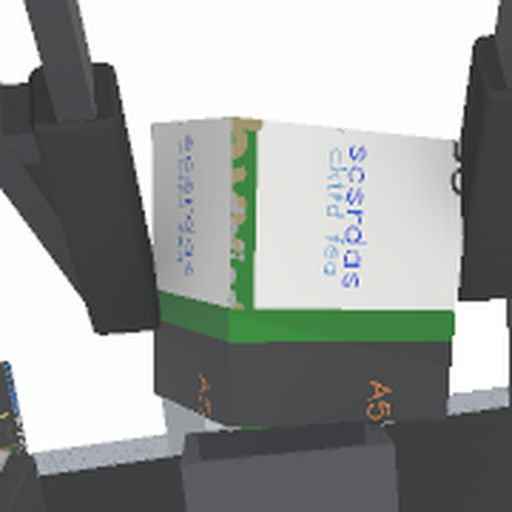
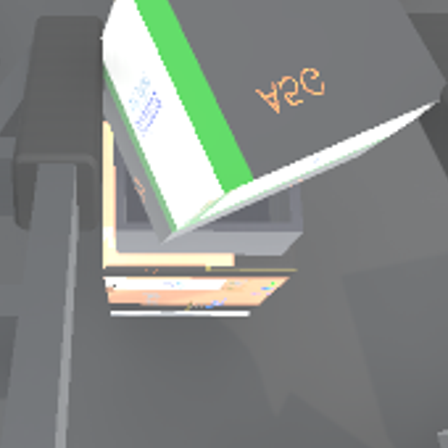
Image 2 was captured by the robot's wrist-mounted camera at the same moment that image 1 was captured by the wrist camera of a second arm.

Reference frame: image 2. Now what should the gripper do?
Swing the held cover's top 7.7° to the left, pivoting on its bottom. Twist it 23.6° clockwise, as seen from its top. Move the held cover 2.3 mm to the left and 4.9 mm toward the bottom of the picture. Then slide it straight on.
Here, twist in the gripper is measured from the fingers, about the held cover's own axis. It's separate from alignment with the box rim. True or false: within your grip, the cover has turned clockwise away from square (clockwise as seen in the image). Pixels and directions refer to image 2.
False
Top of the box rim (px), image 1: (284,438)
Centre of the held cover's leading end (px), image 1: (298,408)
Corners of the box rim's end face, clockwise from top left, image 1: (185,433), (374,415), (394,443), (180,465)
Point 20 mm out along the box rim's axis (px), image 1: (265,256)
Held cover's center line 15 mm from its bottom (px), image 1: (303,276)
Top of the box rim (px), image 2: (205,160)
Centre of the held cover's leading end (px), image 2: (221,117)
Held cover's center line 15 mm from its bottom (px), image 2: (248,85)
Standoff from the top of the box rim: 2.4 mm
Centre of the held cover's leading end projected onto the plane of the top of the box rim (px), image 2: (220,121)
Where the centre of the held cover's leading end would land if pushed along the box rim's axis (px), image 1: (300,428)
